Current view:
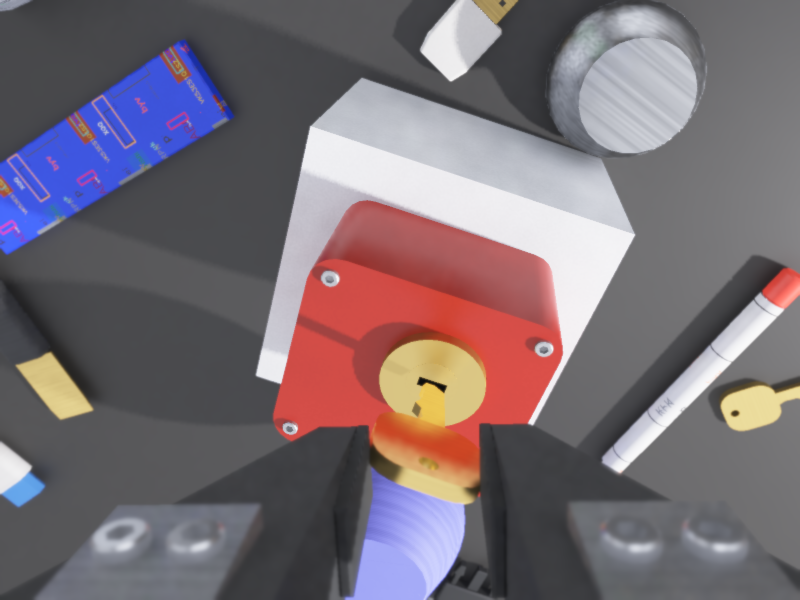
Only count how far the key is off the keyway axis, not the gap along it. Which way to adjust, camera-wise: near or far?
Far.
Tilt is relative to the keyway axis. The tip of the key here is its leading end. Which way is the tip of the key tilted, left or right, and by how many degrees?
Left, 3 degrees
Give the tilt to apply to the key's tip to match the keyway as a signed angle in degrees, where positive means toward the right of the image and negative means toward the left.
+3°
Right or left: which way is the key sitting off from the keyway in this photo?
left
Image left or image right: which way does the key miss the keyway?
Image left
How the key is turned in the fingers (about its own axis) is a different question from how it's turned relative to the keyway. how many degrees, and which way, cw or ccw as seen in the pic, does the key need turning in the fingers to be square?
22° ccw
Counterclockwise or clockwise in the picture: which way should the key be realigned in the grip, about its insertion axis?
counterclockwise
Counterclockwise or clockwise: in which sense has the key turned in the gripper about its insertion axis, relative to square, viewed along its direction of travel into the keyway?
Clockwise
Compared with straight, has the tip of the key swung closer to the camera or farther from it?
farther
